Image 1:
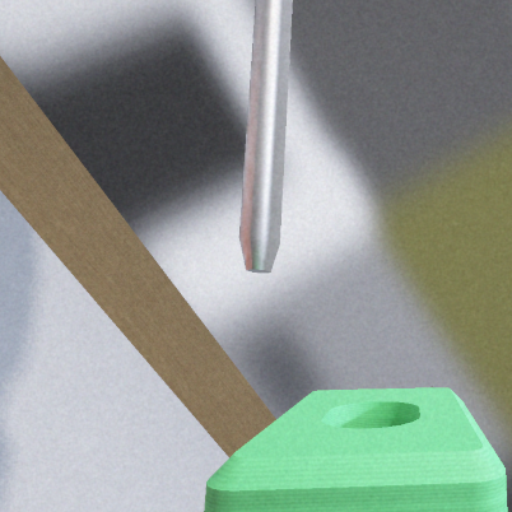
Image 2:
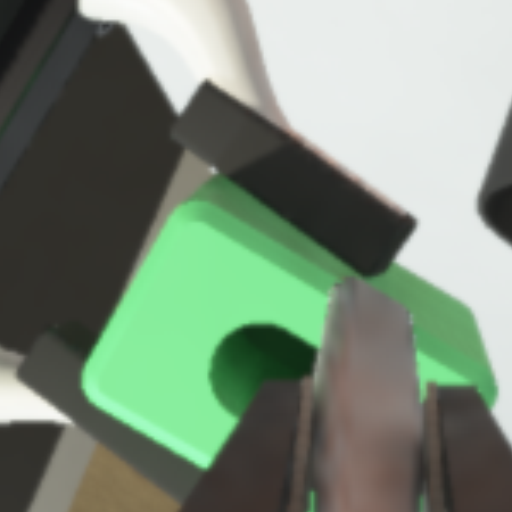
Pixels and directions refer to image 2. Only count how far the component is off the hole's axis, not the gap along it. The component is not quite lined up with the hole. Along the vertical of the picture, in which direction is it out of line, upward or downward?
Upward
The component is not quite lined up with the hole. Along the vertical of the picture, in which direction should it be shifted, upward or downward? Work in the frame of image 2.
Downward
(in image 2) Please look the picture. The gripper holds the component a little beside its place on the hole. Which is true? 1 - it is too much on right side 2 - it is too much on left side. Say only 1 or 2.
1
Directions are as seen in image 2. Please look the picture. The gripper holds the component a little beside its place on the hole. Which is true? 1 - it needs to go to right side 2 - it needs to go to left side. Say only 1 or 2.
2
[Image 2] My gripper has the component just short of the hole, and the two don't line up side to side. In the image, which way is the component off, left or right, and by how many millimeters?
Right, 9.5 mm
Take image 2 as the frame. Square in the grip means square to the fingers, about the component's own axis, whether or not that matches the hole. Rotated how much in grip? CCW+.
-30.1°
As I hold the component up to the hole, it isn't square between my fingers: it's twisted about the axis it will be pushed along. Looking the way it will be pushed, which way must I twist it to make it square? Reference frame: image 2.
Counterclockwise
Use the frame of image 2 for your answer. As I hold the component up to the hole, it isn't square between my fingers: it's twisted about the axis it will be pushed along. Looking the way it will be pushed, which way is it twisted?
Clockwise
